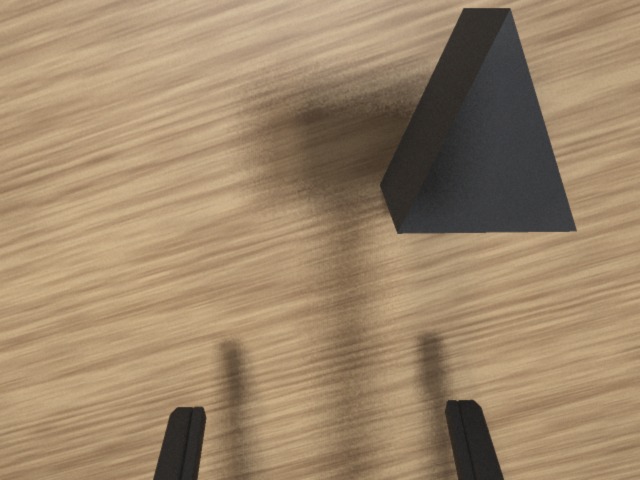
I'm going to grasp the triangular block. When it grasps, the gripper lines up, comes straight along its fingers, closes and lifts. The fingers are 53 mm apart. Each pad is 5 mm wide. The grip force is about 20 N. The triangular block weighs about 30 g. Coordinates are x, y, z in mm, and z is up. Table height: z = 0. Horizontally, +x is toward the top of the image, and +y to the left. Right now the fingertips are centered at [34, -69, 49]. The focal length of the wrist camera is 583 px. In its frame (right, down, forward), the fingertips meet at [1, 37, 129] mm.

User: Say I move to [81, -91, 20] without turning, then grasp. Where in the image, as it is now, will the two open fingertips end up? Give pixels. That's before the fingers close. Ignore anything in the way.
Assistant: [304, 169] and [527, 164]

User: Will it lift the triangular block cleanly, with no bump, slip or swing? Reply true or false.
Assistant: false

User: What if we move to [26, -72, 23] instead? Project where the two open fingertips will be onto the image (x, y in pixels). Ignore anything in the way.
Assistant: [236, 373] and [434, 368]

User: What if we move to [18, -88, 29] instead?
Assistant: [297, 411] and [498, 406]

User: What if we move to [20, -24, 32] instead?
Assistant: [44, 415] and [250, 410]

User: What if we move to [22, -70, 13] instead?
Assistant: [233, 363] and [419, 358]

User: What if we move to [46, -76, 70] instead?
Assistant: [220, 428] and [513, 421]
